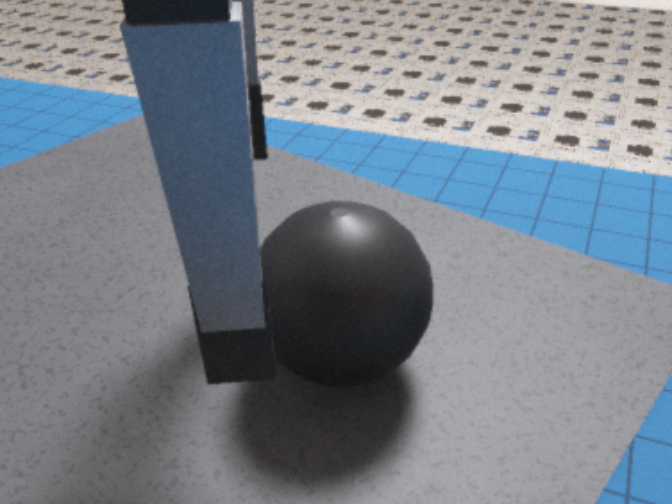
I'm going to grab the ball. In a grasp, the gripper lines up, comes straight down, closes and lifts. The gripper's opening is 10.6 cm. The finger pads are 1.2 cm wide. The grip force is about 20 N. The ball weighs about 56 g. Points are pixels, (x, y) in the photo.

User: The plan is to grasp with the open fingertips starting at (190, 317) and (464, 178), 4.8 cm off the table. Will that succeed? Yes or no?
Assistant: No
